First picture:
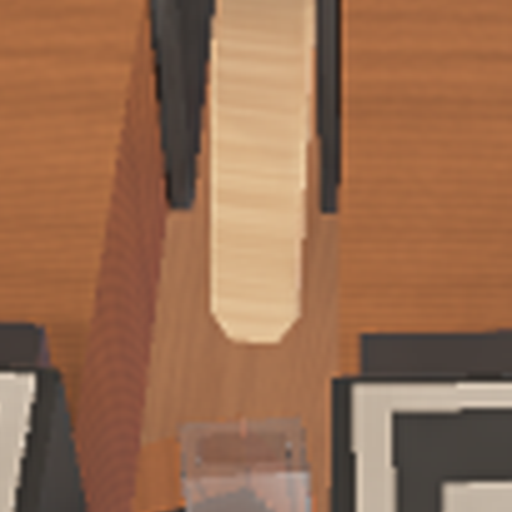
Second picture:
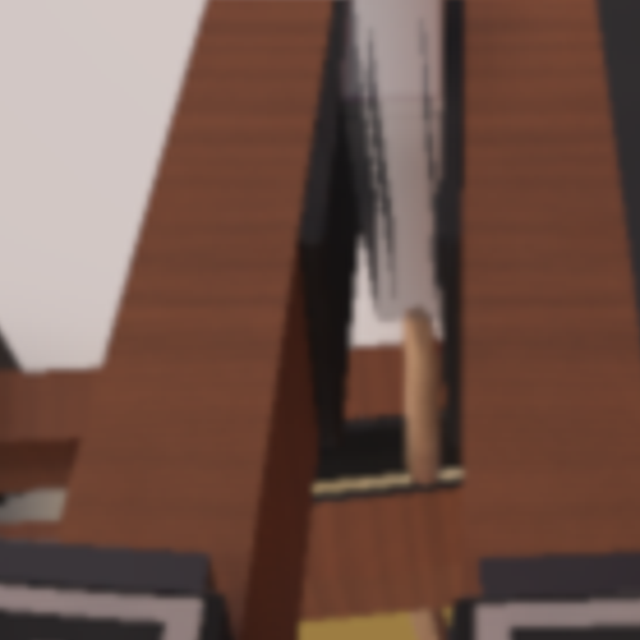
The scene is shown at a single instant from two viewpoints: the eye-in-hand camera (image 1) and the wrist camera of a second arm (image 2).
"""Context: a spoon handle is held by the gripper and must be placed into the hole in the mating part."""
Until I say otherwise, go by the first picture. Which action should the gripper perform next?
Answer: Swing the spoon handle's back end 3° left and 2° away from the camera, pivoting on its leading end. Twist it 11° counterclockwise, as seen from its back end. Shift the spoon handle 2.0 mm left. Then slide it straight in.
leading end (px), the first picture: (253, 334)
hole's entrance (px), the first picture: (242, 447)
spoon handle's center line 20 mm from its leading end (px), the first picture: (256, 197)
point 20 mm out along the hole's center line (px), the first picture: (231, 325)
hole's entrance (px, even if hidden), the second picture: (416, 263)
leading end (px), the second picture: (421, 326)
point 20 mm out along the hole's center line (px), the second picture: (425, 348)
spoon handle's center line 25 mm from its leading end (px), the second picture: (422, 403)
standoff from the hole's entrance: 18.6 mm
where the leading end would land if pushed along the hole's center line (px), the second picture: (413, 245)
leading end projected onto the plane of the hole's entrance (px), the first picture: (262, 448)
